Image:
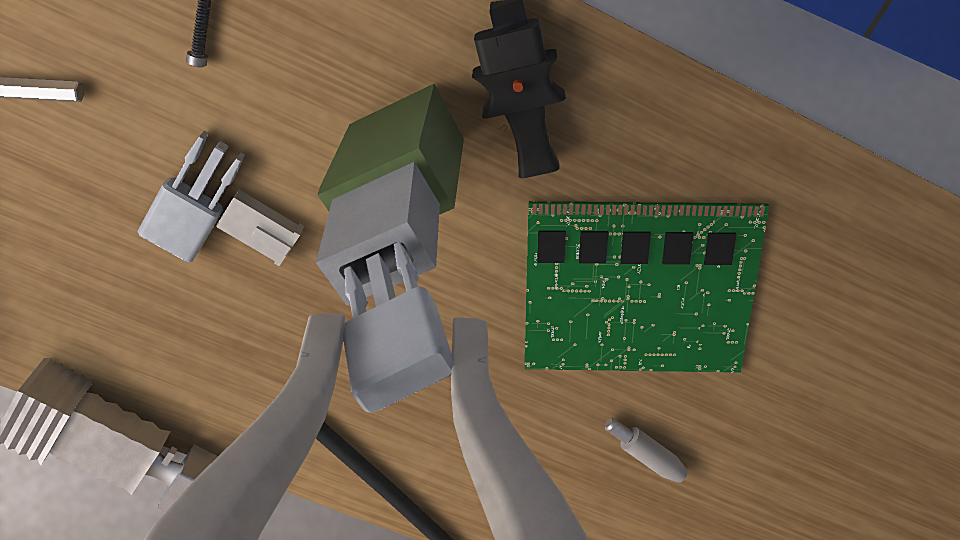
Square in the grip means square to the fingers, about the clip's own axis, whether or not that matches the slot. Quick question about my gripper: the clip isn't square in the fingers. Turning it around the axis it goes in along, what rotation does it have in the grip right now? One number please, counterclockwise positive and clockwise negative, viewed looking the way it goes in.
26°
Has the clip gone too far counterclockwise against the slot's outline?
No
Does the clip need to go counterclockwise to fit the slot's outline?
Yes
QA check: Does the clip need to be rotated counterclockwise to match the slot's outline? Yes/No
Yes
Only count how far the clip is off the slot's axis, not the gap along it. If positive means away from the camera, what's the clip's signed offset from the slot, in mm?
-2 mm
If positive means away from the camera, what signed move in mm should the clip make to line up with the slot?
+2 mm
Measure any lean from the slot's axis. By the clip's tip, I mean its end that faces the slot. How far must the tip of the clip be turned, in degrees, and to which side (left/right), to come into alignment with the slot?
12 degrees, right
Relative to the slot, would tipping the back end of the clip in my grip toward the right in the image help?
No
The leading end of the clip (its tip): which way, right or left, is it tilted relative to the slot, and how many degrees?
Left, 12°
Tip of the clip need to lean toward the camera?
Yes
